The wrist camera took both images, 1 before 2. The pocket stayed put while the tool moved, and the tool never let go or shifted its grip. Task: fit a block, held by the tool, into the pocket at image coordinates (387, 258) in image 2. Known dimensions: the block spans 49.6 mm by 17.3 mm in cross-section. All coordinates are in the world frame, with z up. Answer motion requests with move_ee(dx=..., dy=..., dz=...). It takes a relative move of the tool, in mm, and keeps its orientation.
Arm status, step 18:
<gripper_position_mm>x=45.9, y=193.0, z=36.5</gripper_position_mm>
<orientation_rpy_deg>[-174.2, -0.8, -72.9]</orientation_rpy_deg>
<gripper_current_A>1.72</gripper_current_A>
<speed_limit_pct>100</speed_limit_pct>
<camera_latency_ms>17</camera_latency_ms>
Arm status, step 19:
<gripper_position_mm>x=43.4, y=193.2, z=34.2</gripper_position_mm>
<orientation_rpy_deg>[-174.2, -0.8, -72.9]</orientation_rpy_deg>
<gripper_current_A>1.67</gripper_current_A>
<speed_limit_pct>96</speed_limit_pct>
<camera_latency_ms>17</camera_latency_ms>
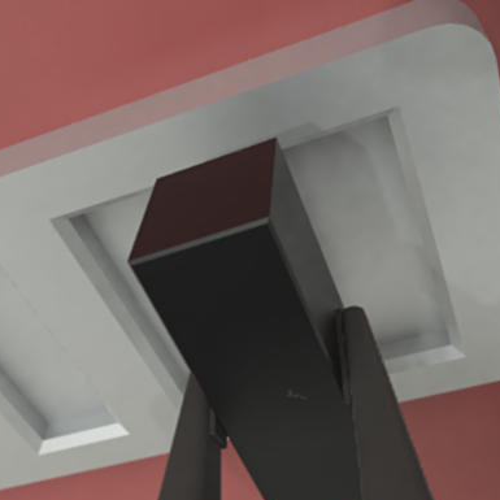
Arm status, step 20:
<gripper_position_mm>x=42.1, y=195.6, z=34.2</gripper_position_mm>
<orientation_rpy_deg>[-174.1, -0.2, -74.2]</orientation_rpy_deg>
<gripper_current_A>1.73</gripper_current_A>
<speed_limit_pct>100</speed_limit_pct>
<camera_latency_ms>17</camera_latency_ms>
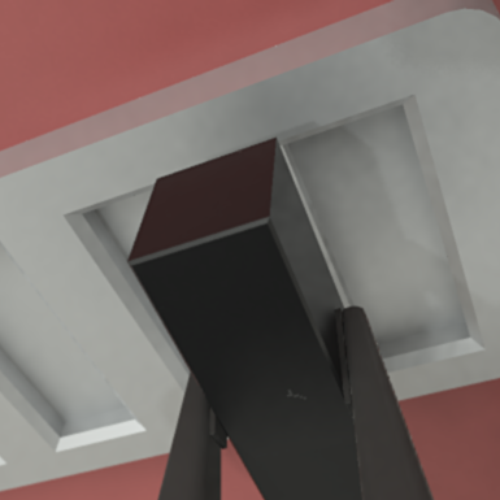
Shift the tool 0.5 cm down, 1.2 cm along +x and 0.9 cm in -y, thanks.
move_ee(dx=12.0, dy=-9.0, dz=-5.0)
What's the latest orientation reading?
[-174.1, -0.2, -74.2]
